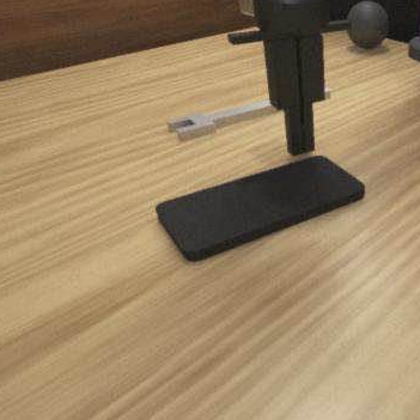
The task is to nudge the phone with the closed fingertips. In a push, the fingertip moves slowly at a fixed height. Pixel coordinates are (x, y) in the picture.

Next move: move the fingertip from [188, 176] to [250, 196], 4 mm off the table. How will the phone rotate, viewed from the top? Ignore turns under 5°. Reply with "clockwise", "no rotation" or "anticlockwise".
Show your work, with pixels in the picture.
In the picture, it goes mostly right.
The center of mass is at [265, 200].
The push's line passes through the center of mass.
Pushing right, through the center of mass, slides it with almost no turn.
Answer: no rotation
